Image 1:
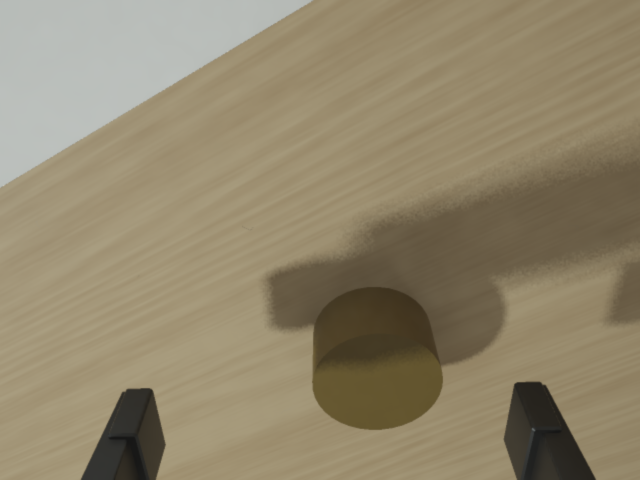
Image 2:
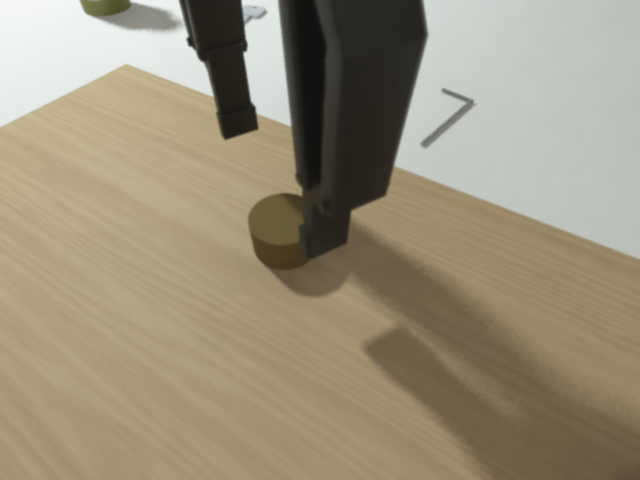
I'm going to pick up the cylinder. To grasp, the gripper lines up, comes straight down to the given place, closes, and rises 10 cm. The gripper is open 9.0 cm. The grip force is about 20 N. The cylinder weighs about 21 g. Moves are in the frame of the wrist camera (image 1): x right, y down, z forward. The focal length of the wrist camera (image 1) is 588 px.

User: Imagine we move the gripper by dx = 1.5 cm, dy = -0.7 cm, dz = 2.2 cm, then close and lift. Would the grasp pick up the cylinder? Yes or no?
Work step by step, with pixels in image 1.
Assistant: Open fingertips: (231, 370) and (535, 365)
Their height above the table: 1.3 cm
Way in: clear.
The fingers overlap it by 0.8 cm from their tips.
Width at the pads: 3.6 cm
Once gripped, the pads press on it head-on.
Weight: about 21 g
Center of mass: (374, 358), 0.2 cm horizontally from the middle of where it's gripped
The pads can hold that.
Answer: Yes
